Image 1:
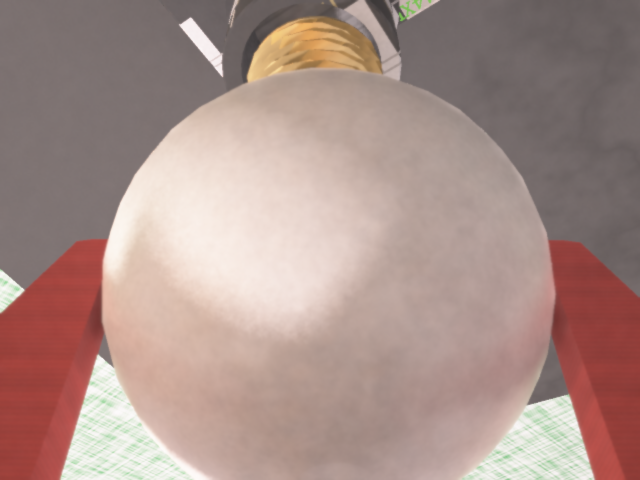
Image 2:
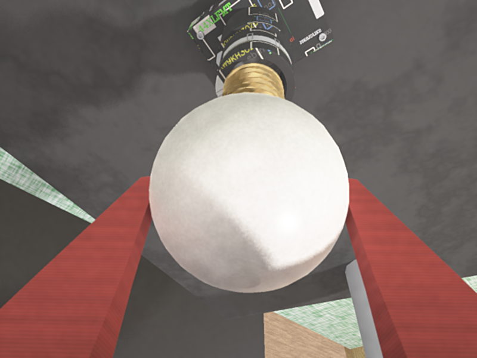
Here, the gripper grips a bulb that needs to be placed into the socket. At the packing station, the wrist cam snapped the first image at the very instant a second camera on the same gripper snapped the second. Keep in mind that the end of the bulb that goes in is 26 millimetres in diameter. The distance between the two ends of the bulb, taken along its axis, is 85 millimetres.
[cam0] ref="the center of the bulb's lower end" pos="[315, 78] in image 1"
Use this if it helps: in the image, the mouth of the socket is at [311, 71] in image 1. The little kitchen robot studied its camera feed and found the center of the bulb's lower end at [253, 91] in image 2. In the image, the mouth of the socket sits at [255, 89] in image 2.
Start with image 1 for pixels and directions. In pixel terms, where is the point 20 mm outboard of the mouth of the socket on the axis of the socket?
[310, 127]
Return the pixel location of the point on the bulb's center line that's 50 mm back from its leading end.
[324, 248]
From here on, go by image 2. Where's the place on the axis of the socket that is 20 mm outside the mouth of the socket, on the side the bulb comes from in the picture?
[255, 114]
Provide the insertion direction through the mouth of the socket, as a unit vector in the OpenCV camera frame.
[0.03, -0.68, 0.73]
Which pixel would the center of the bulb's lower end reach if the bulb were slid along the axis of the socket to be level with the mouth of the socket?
[253, 88]
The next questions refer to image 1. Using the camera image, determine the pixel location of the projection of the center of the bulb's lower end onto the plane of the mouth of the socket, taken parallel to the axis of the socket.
[315, 73]
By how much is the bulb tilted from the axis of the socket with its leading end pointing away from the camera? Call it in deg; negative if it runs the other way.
2
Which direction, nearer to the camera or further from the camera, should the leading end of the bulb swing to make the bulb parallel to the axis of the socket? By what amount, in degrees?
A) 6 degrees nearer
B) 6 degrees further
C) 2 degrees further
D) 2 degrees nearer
D
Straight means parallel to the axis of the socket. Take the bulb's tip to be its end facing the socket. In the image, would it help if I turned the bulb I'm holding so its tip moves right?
Yes
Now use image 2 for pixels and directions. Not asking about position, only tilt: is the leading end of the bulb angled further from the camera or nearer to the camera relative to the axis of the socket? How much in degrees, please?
nearer, 2 degrees
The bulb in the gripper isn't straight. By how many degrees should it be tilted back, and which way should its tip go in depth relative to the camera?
2°, tip away from the camera
